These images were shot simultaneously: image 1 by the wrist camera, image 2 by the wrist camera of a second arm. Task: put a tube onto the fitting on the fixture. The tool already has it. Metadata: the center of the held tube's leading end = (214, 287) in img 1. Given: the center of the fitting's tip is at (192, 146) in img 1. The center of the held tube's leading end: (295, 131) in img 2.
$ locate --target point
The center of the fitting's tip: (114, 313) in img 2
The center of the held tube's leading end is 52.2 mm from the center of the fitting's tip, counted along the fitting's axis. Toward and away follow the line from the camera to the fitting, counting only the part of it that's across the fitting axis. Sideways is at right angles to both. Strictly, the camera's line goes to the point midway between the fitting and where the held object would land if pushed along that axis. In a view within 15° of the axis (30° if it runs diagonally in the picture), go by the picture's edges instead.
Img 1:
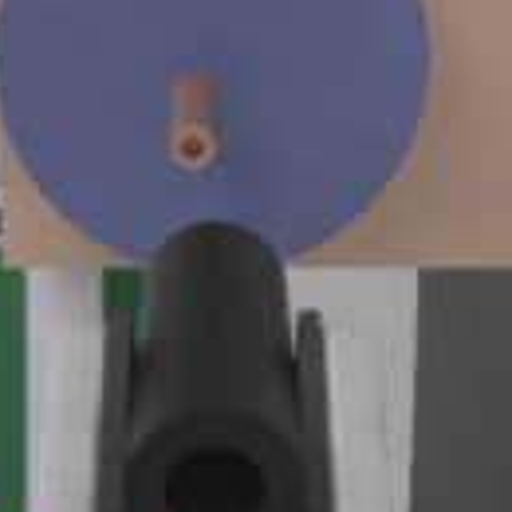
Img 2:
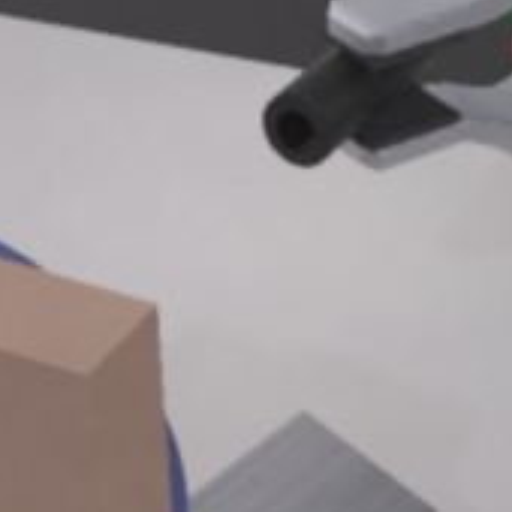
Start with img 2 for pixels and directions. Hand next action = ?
Tilt the tube's tail end 2° toward the top of the picture, pivoting on its leading end. Shift the tube 3 mm nearer to the camera. Then slide it straight on.
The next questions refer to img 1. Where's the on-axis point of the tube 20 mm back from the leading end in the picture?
(214, 398)
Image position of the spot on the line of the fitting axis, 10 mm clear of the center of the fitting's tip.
(191, 171)
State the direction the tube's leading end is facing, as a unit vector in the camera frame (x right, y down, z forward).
[0.00, -0.41, 0.91]
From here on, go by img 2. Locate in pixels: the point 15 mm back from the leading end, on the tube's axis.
(346, 87)
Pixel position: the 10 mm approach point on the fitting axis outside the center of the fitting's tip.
(156, 271)
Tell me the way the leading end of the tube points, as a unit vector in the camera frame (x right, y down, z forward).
[-0.50, 0.58, -0.65]
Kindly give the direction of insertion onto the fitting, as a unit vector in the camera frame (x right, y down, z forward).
[-0.45, 0.59, -0.67]
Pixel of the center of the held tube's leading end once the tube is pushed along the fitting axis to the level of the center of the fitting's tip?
(100, 325)
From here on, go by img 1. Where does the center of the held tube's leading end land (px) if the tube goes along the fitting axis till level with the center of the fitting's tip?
(214, 128)
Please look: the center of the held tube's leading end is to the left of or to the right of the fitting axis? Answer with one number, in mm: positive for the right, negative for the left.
2
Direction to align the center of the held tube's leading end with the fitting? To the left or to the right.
Left
